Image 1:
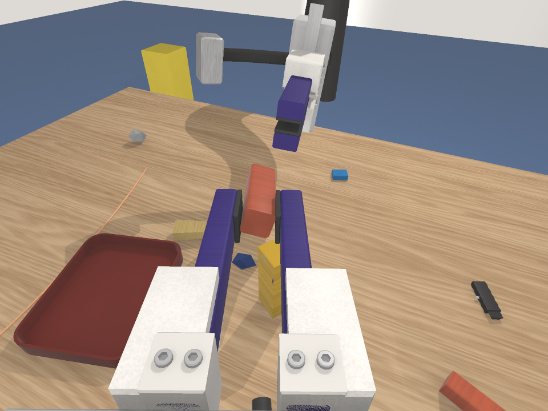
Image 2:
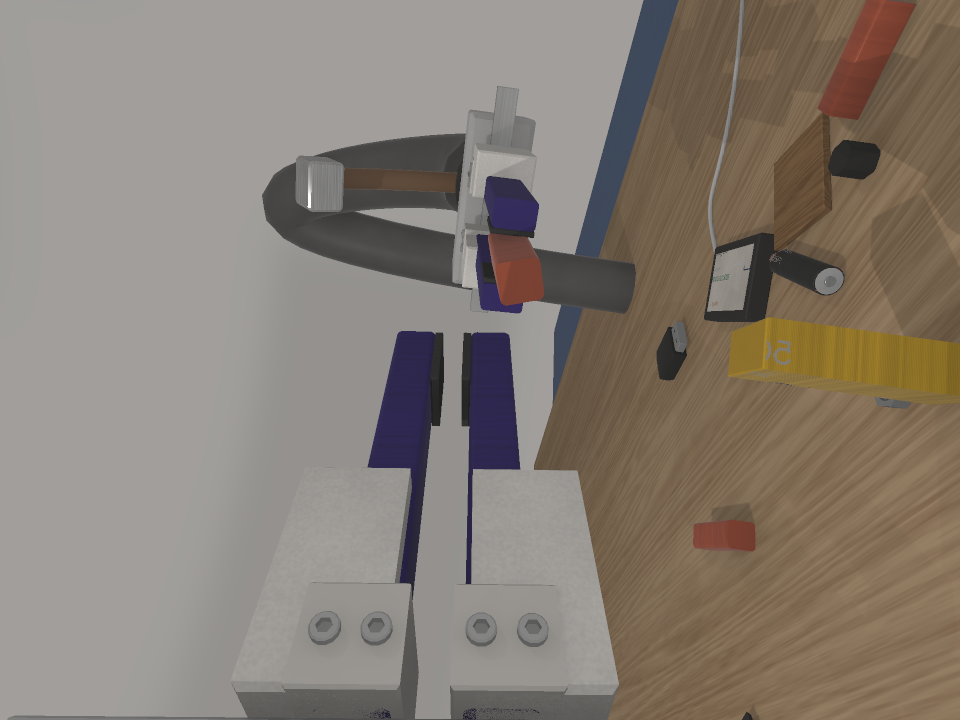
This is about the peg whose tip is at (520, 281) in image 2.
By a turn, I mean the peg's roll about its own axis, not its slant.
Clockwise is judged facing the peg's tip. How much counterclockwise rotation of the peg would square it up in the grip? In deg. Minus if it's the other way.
-16

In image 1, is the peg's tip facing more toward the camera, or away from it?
away

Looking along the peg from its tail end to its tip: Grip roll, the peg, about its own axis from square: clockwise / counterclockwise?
clockwise
